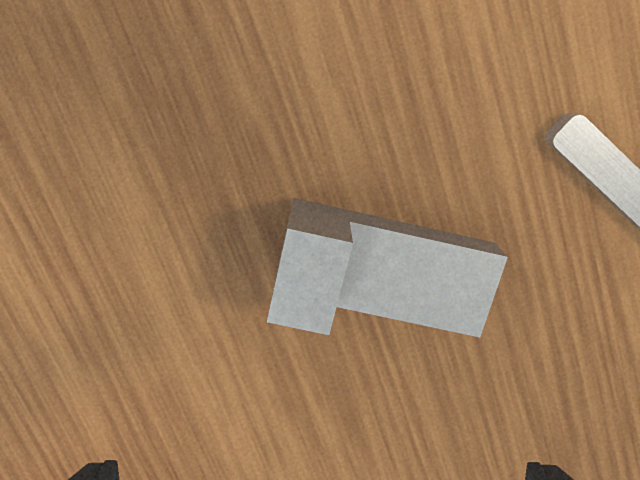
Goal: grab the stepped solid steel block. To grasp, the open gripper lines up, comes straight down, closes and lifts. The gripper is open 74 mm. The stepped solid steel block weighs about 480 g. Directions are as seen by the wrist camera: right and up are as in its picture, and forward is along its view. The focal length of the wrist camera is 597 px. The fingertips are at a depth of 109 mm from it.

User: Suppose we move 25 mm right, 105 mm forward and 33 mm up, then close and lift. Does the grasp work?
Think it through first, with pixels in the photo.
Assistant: Open fingertips: (286, 270) and (492, 271)
Their height above the table: 19 mm
Way in: a finger hits the stepped solid steel block at (280, 304).
Answer: No.

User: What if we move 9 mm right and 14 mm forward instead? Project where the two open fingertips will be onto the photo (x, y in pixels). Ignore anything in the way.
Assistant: (184, 450) and (542, 452)

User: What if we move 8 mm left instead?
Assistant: (78, 477) and (481, 479)

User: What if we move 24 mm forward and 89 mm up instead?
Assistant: (156, 37) and (487, 38)
